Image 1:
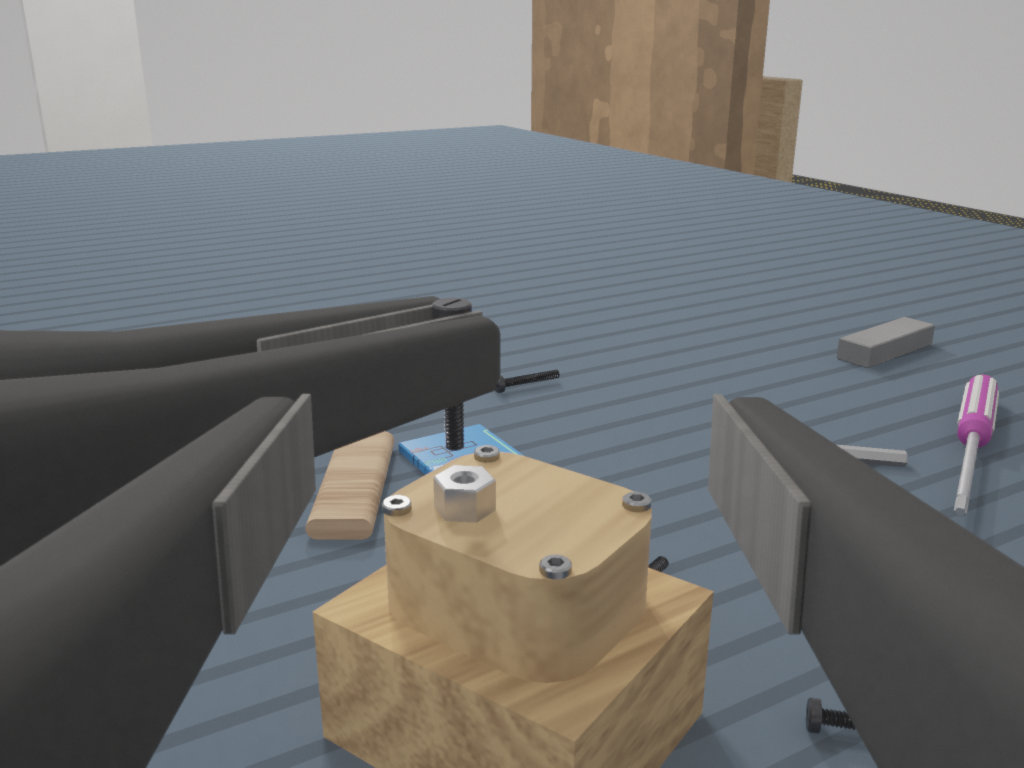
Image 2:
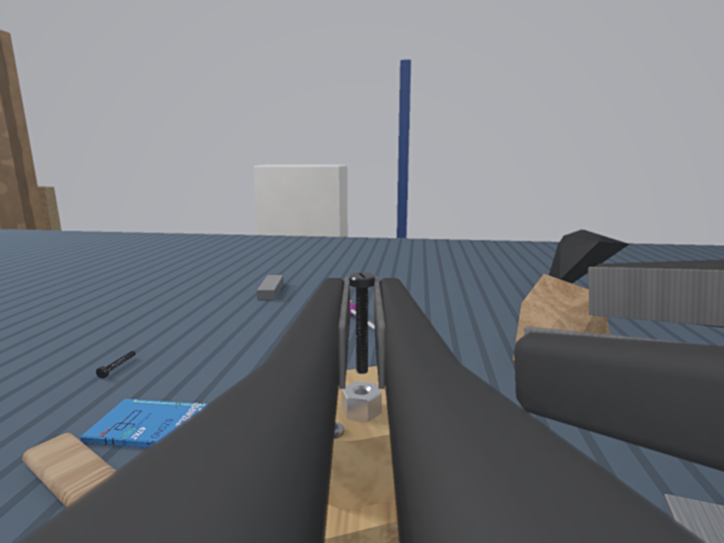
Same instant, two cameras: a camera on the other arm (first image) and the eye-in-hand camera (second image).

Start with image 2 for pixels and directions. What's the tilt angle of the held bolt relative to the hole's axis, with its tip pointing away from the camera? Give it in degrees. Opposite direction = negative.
0
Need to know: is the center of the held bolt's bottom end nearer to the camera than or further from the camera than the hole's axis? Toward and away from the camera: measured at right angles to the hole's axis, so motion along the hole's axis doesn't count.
nearer
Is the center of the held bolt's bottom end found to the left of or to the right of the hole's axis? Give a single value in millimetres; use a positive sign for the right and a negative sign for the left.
0
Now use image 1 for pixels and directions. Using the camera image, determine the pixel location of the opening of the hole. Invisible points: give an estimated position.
(464, 477)
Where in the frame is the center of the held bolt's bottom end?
(454, 447)
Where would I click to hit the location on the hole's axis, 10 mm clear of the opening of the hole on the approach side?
(463, 432)
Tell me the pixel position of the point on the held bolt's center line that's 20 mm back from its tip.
(452, 353)
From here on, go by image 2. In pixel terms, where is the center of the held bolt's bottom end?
(362, 371)
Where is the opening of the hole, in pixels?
(361, 390)
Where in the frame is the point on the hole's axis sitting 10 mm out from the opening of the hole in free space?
(361, 360)
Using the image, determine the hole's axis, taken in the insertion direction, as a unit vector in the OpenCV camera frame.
[0.00, 0.97, 0.25]
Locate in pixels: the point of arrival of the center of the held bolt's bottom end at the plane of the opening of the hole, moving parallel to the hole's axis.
(362, 393)
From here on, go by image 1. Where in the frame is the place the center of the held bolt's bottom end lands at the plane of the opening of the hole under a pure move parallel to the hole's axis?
(455, 480)
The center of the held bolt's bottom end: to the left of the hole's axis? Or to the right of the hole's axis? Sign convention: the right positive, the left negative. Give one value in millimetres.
-2
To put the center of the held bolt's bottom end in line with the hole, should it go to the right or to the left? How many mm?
2 mm right
